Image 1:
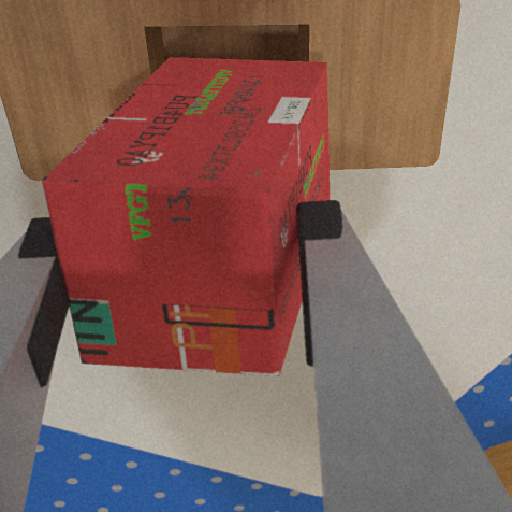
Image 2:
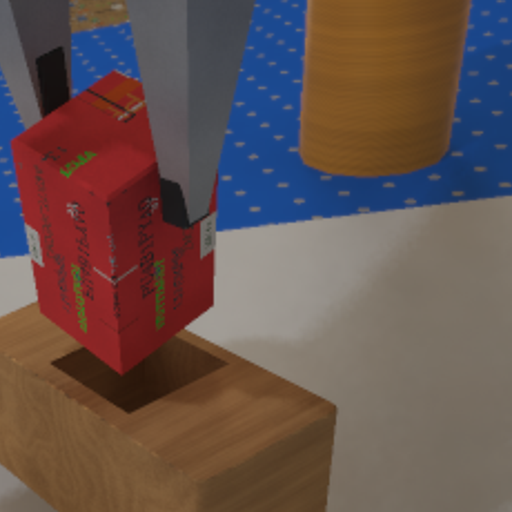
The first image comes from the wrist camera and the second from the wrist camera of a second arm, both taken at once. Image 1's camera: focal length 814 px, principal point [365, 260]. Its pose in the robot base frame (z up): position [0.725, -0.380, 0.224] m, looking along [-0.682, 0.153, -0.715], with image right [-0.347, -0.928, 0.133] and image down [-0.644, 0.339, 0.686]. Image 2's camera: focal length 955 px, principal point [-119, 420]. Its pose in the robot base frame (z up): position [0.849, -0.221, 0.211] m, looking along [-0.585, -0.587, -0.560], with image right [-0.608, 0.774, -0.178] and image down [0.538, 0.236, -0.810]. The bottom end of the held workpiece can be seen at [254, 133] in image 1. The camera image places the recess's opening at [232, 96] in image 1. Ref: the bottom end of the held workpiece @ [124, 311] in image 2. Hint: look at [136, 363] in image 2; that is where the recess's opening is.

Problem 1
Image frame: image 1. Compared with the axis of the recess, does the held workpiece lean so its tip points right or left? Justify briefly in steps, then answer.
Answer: Tip at [254, 133]
50 mm back along its center line: [193, 239]
If it were straight, that would be at [263, 289]
The difference has a component of 67.4 px left
At about 5.62 px/mm, that's 67.4 / 5.62 = 12.0 mm
Its back end leans asin(12.0 / 50) = 14° that way, so its tip points right
Final answer: Right
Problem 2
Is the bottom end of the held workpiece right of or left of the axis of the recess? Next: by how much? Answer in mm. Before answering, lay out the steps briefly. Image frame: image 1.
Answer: Tip at [254, 133], recess at [232, 96]
Gap along the axis ≈ 15.9 mm
Pushed straight in, it lands at [251, 96]
Its miss has a component of 19.3 px right
Scale that way ≈ 4.17 px/mm
Offset = 19.3 / 4.17 = 4.6 mm
Final answer: 4.6 mm right
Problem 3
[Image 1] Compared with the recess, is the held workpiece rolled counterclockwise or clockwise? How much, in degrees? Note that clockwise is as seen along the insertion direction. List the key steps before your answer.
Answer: Across its tip, its midline runs from [183, 130] to [325, 136]
Matched to the recess, that would run from [183, 127] to [325, 139]
So it's rolled about 3° counterclockwise
Final answer: 3° counterclockwise
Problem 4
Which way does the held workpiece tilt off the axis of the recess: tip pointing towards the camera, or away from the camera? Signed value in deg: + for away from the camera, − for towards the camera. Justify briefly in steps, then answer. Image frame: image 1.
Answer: Tip at [254, 133]
50 mm back along its center line: [193, 239]
If it were straight, that would be at [263, 289]
The difference has a component of 43.2 px towards the camera
At about 4.02 px/mm, that's 43.2 / 4.02 = 10.7 mm
Its back end leans asin(10.7 / 50) = 12° that way, so its tip points away from the camera
Final answer: +12
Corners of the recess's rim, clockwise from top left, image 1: [143, 26], [309, 24], [308, 155], [163, 160]
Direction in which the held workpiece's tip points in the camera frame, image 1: [0.10, -0.50, 0.86]
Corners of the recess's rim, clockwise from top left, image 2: [48, 362], [143, 318], [229, 363], [128, 414]
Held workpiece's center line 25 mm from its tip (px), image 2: [120, 250]
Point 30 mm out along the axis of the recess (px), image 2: [133, 273]
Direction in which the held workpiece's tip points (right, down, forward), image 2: [0.25, 0.58, 0.78]
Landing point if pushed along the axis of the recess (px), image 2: [126, 357]
